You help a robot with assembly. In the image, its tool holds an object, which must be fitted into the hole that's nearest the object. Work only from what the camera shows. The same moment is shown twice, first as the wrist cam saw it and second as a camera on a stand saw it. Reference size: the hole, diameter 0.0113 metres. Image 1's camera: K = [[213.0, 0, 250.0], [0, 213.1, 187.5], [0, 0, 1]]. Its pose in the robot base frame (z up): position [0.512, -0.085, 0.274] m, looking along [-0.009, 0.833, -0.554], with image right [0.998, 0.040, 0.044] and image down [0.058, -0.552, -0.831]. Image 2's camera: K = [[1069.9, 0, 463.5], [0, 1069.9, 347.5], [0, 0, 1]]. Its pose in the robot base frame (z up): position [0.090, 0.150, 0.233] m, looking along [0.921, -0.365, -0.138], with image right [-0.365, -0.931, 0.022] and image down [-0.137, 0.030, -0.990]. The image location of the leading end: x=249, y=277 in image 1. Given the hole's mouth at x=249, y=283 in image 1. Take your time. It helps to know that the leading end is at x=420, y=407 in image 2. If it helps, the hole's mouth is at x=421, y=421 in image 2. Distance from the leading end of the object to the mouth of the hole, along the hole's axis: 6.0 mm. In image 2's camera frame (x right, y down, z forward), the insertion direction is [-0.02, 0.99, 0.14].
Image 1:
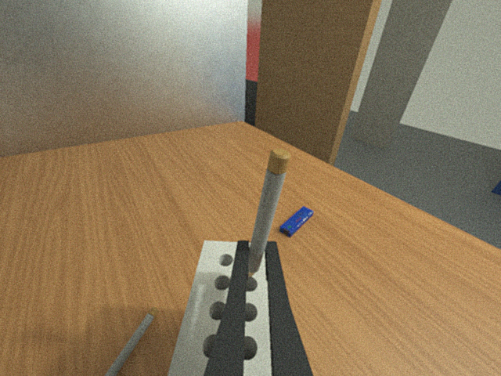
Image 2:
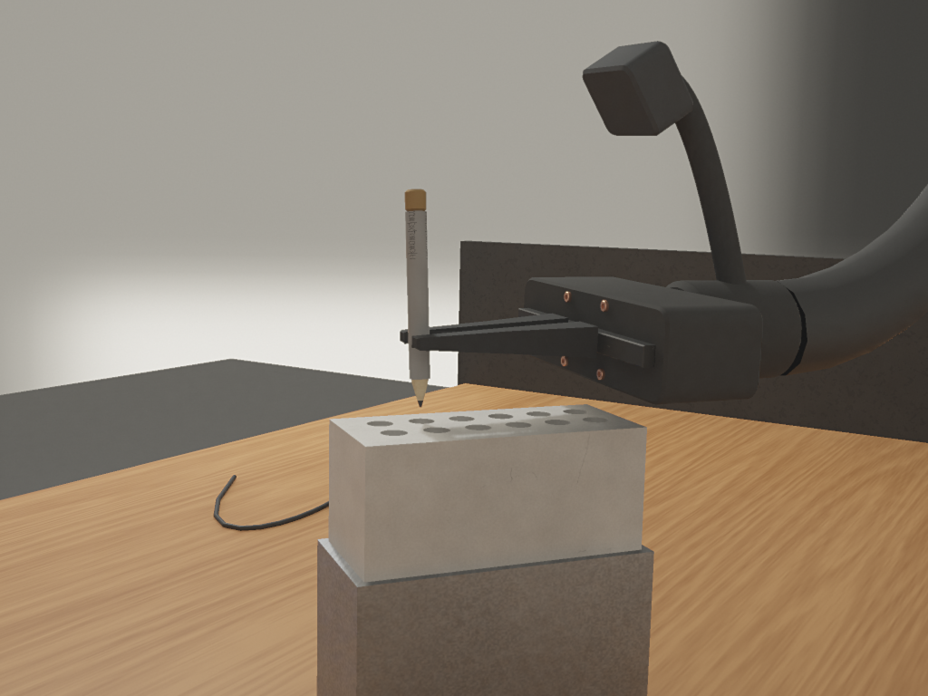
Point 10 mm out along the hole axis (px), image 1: x=249, y=275
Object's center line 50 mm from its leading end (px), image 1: x=263, y=223
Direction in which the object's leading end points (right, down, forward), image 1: [-0.15, 0.82, 0.55]
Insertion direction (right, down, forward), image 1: [-0.04, 0.83, 0.55]
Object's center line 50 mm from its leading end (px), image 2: x=417, y=290
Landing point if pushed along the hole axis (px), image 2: x=420, y=421
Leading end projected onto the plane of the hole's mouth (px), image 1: x=249, y=283
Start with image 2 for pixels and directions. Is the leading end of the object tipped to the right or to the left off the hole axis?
Right
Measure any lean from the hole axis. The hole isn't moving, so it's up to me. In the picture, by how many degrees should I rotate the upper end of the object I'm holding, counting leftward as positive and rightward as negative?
-2°
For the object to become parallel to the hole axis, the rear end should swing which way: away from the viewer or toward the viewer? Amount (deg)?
Toward, 6°
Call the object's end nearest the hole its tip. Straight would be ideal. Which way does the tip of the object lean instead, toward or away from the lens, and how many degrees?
Toward the lens, 6°
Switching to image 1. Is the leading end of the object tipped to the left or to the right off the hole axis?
Left
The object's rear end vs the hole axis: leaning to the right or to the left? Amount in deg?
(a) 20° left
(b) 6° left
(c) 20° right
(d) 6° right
d
